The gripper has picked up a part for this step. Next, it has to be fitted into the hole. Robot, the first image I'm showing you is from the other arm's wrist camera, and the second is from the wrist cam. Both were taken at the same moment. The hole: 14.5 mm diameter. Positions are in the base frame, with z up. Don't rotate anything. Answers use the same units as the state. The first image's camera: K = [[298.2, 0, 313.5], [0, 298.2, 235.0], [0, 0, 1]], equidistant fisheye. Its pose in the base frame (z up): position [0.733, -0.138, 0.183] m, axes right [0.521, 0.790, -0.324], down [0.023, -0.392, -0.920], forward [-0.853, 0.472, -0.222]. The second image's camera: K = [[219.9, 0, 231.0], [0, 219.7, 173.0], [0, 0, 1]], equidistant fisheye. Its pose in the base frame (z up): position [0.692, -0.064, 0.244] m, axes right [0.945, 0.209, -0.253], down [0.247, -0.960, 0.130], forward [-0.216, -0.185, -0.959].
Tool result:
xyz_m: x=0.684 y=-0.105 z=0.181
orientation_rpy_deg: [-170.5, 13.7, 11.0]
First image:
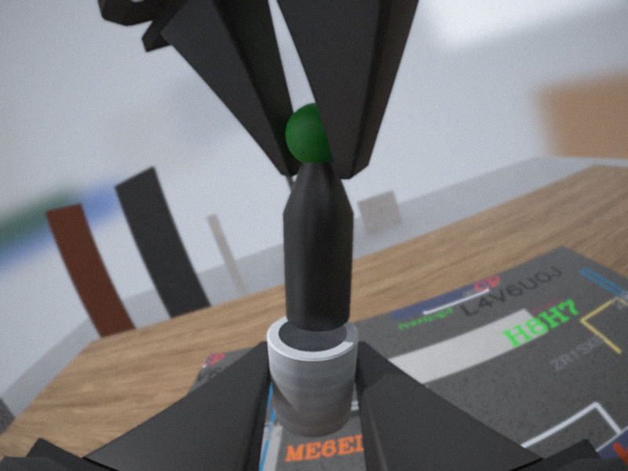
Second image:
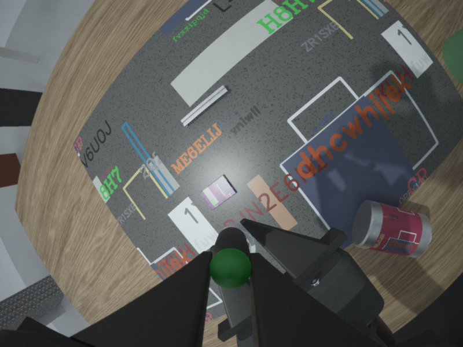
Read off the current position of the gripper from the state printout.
x=0.684 y=-0.105 z=0.181
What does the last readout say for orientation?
[-170.5, 13.7, 11.0]
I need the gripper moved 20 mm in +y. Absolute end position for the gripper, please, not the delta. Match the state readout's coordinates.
x=0.684 y=-0.085 z=0.181
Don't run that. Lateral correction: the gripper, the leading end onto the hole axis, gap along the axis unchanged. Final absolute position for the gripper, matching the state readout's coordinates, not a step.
x=0.687 y=-0.108 z=0.181
